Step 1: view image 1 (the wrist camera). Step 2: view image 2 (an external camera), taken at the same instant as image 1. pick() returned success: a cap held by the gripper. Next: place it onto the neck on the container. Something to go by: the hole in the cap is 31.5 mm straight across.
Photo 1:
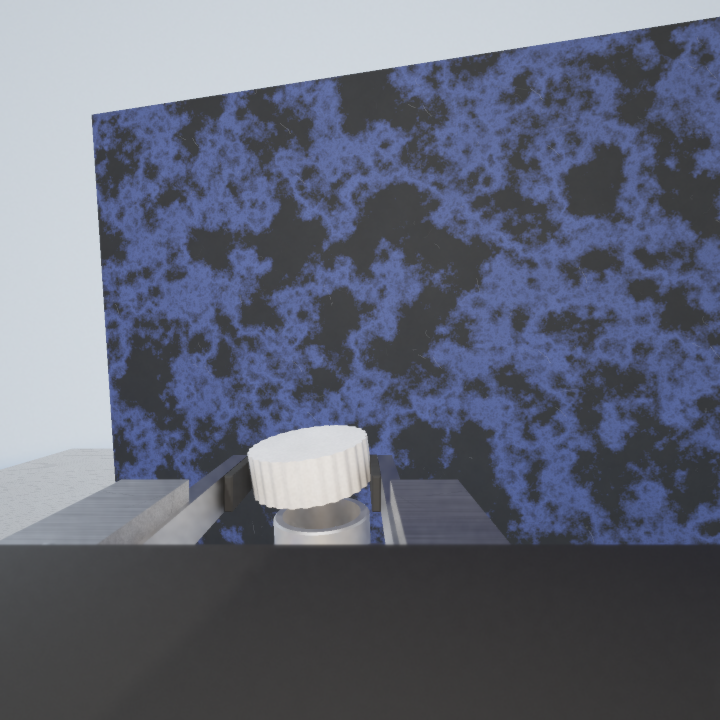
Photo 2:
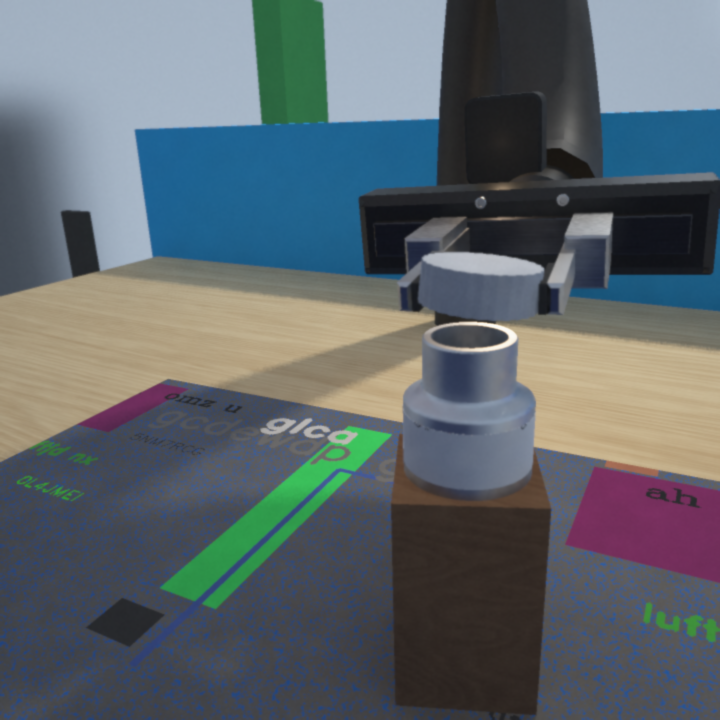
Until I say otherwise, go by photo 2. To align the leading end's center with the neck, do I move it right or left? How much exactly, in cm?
left, 0.21 cm

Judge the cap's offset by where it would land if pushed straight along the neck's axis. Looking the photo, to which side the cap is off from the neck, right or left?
Right

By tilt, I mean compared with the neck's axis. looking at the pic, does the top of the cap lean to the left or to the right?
right

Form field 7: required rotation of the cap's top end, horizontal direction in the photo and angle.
Left, 5°

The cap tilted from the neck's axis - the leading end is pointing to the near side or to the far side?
near side

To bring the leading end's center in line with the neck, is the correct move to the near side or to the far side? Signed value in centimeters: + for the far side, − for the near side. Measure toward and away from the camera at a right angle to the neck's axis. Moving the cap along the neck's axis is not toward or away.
-0.06

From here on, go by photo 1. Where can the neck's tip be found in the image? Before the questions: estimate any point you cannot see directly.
(321, 512)

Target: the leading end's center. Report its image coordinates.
(313, 482)

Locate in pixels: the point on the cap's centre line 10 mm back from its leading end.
(309, 452)

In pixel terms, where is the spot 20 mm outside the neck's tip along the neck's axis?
(318, 450)

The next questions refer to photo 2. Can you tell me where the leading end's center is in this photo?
(477, 305)

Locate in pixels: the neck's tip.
(469, 335)

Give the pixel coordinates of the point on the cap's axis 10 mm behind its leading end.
(480, 273)

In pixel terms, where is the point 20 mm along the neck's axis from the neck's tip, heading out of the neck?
(471, 274)

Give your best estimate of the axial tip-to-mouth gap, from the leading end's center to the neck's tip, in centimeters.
1.01 cm

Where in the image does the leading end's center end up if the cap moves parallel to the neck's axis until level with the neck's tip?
(476, 335)

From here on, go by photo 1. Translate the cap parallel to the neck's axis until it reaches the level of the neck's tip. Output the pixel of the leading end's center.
(315, 513)

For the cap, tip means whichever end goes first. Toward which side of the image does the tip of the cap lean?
Right

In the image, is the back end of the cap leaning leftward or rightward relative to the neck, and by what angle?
Leftward, 5°
